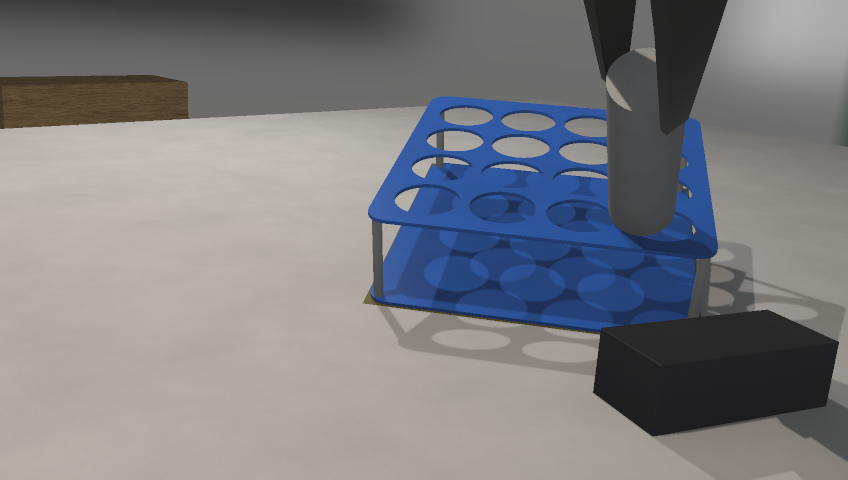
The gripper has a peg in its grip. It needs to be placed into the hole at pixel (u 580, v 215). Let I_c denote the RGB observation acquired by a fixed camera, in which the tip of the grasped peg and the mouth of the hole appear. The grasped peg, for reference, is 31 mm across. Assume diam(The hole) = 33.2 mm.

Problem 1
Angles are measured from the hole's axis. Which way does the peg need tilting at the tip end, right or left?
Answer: Left
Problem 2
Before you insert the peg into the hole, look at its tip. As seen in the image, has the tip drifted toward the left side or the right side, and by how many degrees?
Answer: The right side, 4 degrees
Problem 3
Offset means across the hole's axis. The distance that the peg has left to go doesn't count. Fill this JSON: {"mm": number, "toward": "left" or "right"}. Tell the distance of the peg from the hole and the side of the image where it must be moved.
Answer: {"mm": 28.1, "toward": "left"}
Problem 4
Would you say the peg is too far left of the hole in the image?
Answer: No
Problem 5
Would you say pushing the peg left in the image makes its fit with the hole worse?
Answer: No
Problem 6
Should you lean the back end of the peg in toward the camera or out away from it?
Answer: away
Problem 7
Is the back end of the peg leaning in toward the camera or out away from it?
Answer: toward
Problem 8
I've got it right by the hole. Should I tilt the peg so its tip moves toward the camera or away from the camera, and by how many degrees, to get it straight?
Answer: Tip toward the camera, 33°
